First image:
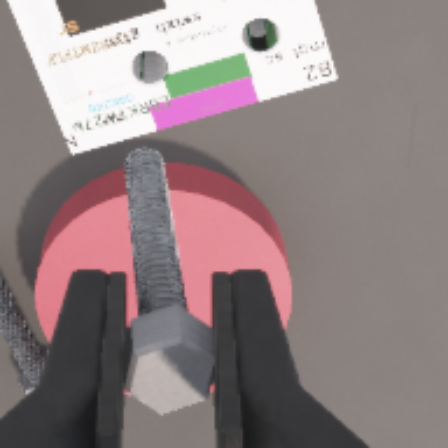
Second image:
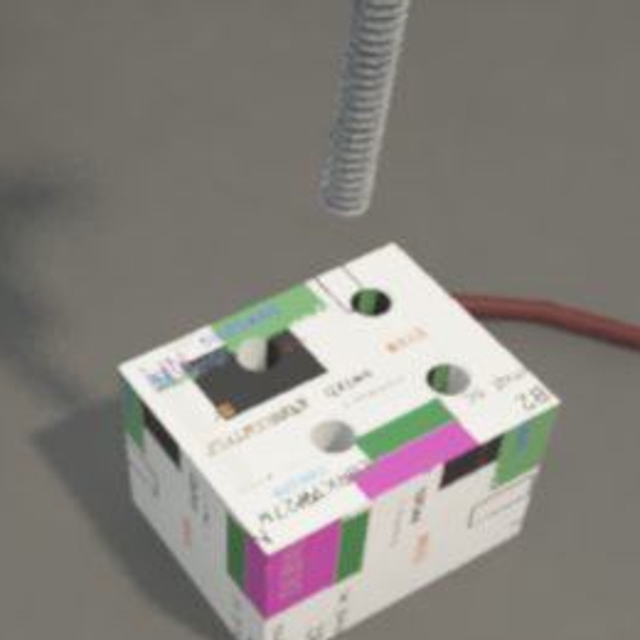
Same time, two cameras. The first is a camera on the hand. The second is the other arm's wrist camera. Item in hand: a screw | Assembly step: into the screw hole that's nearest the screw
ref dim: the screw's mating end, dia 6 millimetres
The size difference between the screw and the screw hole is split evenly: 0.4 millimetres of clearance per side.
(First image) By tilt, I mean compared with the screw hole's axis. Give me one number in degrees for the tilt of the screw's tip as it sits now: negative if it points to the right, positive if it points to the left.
+5°
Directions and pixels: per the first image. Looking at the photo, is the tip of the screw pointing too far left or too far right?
It's pointing too far left.
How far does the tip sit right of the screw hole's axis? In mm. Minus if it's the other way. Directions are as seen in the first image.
-0.2
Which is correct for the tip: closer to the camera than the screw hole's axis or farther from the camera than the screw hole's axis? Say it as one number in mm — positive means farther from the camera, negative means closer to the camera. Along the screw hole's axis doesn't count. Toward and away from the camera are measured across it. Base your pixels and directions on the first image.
-3.6
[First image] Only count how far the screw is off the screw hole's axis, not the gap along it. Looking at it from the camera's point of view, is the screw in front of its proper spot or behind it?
front
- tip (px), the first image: (144, 164)
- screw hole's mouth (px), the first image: (149, 68)
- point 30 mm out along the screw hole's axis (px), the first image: (145, 155)
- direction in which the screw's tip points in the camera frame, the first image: [-0.09, -0.34, 0.94]
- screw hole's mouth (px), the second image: (332, 434)
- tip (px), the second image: (344, 202)
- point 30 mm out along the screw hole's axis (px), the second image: (348, 275)
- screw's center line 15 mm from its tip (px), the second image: (365, 88)
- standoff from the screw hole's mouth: 38.3 mm
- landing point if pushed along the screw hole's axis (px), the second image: (325, 416)
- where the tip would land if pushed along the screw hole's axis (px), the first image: (149, 50)
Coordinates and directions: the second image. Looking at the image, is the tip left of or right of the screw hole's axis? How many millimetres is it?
1.3 mm left
